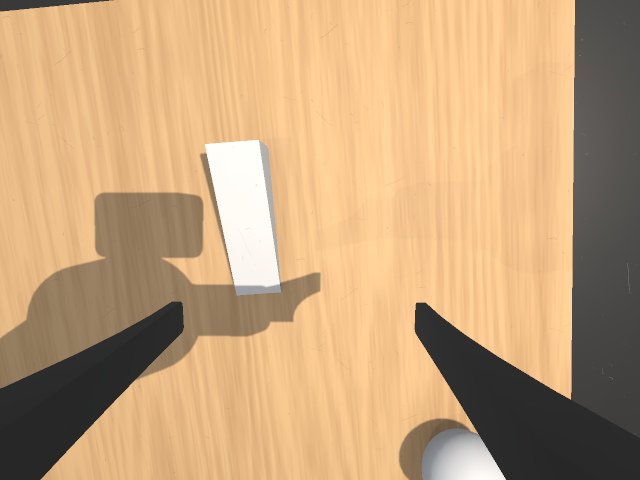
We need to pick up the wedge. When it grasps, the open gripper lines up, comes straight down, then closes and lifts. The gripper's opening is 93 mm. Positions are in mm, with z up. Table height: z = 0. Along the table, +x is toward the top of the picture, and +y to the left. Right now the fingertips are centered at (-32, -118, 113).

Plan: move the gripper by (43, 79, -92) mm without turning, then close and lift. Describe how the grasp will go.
A finger hits the wedge on the way in.

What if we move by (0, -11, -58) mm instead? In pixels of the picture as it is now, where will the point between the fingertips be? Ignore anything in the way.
(325, 280)

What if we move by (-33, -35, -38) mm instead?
(371, 352)

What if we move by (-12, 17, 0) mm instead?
(256, 344)

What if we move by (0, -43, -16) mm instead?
(397, 303)
